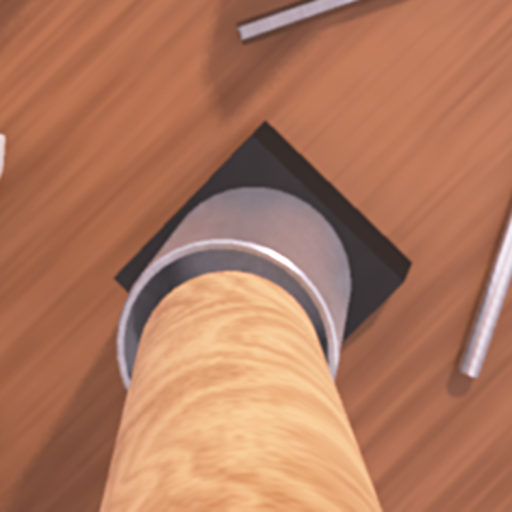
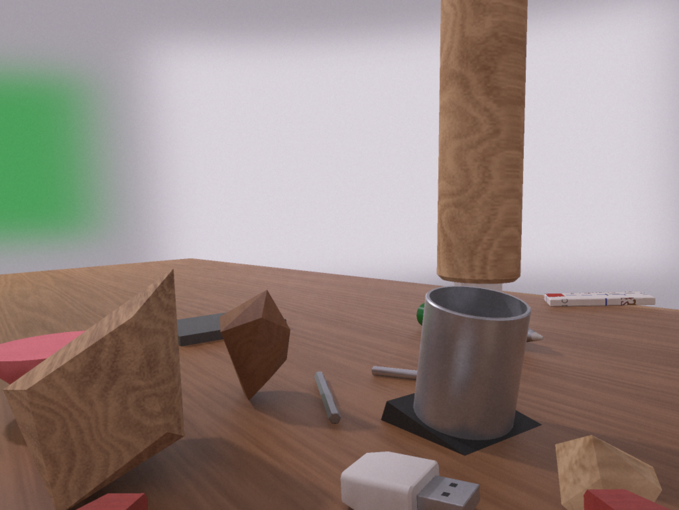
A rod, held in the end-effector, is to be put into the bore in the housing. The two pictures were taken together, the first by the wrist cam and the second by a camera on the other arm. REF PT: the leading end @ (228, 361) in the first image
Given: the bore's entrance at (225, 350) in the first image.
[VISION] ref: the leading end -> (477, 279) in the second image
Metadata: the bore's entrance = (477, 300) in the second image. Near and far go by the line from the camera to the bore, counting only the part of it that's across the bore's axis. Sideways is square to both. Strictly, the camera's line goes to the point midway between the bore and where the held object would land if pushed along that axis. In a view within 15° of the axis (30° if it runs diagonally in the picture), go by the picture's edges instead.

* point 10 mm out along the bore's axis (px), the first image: (215, 372)
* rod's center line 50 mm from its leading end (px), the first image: (235, 461)
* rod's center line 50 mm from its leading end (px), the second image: (480, 129)
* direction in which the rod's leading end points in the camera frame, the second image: [0.00, 1.00, 0.08]
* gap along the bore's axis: 7.1 mm
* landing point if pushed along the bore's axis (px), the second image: (475, 299)
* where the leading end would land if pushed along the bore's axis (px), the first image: (235, 346)
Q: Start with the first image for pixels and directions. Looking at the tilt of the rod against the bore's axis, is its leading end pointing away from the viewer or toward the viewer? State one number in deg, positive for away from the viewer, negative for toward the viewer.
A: 9
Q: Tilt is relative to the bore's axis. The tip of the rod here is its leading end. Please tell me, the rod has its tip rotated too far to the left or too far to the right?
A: Too far to the left.
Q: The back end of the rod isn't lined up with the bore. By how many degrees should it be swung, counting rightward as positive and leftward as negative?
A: -6°
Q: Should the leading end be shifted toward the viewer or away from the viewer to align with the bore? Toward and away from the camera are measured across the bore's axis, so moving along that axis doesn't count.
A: away
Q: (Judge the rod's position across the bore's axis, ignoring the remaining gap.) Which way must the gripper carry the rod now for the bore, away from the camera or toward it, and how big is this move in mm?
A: Away from the camera, 1.3 mm.
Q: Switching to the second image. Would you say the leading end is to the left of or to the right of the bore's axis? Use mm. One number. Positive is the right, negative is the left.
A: -0.8
